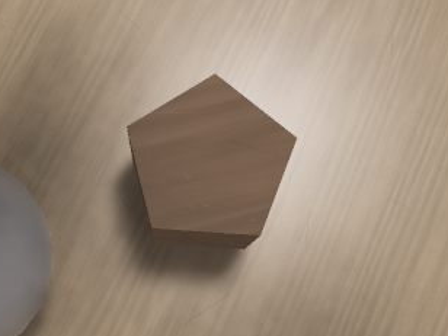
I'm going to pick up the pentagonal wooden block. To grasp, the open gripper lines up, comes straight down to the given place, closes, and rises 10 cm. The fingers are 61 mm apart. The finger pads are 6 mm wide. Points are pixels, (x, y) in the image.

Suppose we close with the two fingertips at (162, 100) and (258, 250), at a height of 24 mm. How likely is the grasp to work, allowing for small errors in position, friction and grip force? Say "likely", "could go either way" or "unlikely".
likely
